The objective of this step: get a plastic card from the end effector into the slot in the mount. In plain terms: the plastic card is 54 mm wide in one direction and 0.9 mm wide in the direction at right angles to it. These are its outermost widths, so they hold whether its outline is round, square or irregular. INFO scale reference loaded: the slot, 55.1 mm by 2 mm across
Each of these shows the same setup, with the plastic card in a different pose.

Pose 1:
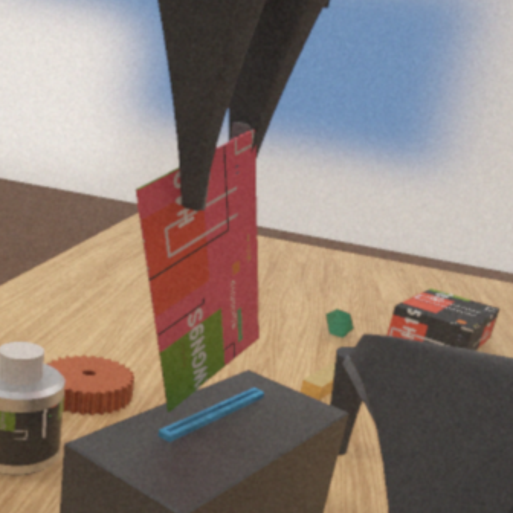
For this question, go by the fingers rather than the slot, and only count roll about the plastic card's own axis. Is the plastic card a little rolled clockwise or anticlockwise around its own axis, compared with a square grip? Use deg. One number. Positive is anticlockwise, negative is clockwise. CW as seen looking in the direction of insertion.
-14.6

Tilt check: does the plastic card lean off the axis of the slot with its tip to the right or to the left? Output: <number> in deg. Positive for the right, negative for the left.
+10.1

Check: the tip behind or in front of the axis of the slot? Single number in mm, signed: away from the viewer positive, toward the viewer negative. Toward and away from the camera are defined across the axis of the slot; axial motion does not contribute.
+7.8
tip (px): [216, 373]
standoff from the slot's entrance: 11.2 mm

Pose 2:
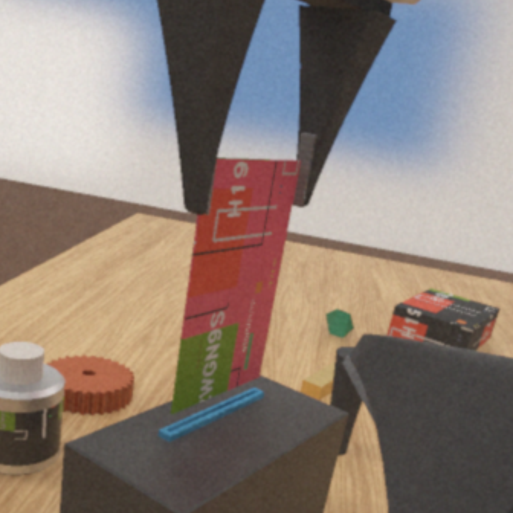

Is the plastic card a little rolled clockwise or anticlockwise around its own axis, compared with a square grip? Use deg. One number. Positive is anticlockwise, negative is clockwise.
0.0

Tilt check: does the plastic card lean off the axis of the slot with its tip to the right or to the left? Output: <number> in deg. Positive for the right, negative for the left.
0.0

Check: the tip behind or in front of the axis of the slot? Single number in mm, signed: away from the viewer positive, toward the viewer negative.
0.0
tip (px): [218, 394]
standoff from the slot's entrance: 6.3 mm

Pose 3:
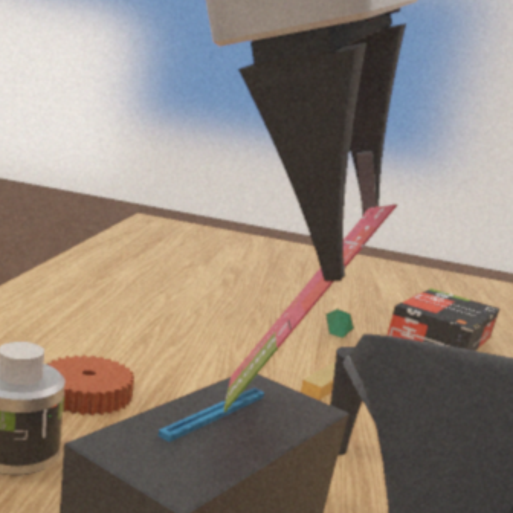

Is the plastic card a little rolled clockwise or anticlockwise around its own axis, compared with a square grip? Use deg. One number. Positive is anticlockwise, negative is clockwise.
+2.7

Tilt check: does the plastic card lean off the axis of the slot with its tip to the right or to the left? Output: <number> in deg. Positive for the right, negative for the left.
-29.1

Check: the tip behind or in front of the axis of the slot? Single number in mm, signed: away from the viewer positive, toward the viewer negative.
-1.3
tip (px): [228, 392]
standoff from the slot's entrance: 8.4 mm

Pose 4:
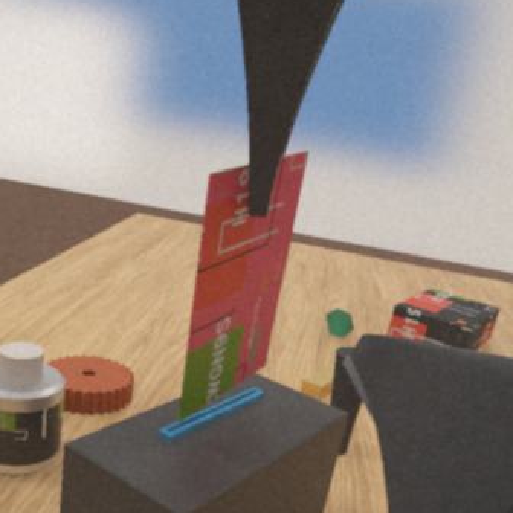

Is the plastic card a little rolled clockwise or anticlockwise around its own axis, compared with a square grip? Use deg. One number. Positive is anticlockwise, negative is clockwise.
-27.5

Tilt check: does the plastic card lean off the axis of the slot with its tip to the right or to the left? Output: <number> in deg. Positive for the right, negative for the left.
+0.1

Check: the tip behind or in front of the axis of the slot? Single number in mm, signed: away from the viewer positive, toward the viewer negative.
-1.4
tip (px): [224, 391]
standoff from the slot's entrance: 8.4 mm

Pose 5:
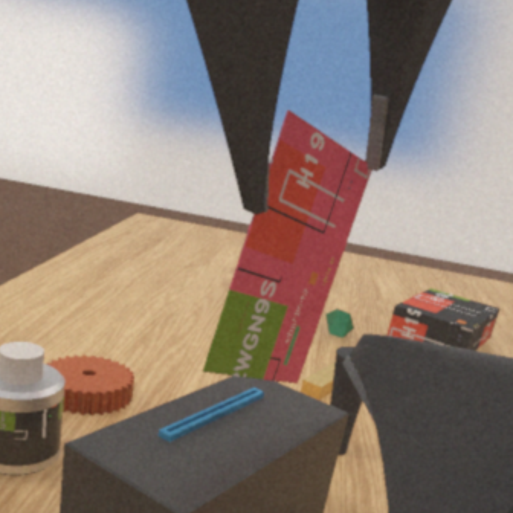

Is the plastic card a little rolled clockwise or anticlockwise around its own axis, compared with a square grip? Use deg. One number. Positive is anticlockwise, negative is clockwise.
+1.6

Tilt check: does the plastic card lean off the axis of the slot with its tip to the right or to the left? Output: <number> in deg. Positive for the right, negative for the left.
-8.4

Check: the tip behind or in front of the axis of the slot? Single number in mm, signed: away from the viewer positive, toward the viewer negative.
-8.1
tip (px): [253, 378]
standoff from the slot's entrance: 18.7 mm

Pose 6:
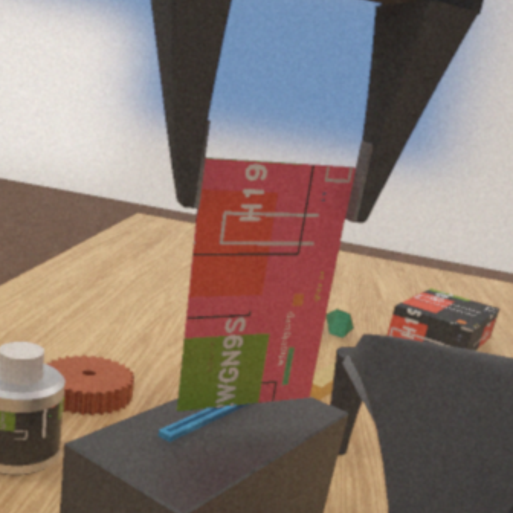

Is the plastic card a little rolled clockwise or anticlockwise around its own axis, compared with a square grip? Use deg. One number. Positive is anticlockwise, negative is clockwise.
+3.2

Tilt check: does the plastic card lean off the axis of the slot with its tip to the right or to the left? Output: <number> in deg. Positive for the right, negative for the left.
+1.6

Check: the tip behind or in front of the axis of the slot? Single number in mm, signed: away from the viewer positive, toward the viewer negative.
-7.0
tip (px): [246, 404]
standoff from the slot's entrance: 7.6 mm

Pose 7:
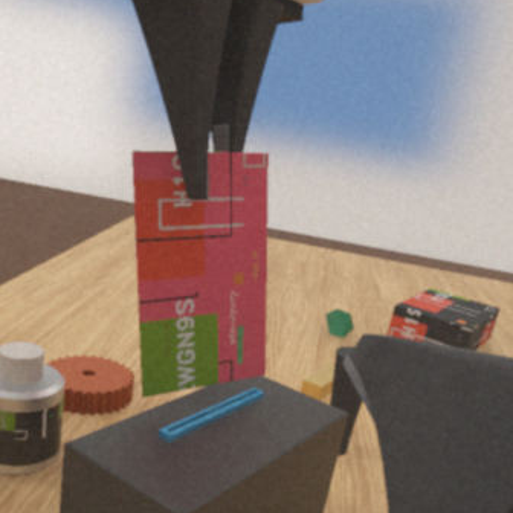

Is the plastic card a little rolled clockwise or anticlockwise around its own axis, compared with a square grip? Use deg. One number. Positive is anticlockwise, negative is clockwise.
-27.0

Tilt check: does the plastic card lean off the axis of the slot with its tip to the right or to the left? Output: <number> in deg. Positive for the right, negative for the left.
+9.2

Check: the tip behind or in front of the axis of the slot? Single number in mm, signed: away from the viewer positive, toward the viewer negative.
+6.9
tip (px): [207, 385]
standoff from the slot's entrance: 5.8 mm

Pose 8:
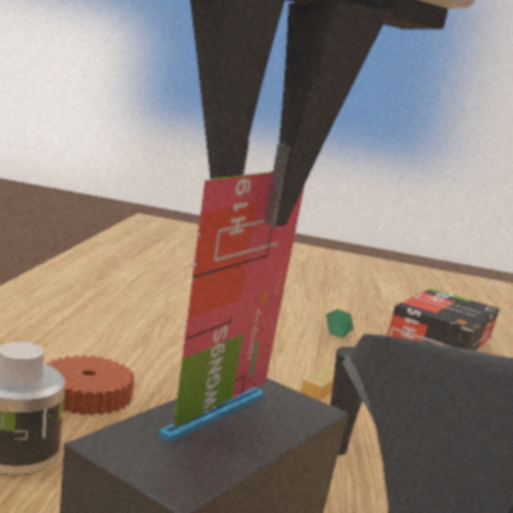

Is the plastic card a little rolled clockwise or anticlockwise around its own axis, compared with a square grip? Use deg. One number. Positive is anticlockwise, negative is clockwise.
+26.1

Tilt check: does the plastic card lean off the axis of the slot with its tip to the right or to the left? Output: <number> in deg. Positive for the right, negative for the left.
+0.2

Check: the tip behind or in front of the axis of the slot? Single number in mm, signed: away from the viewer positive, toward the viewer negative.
-1.4
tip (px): [223, 403]
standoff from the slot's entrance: 3.6 mm
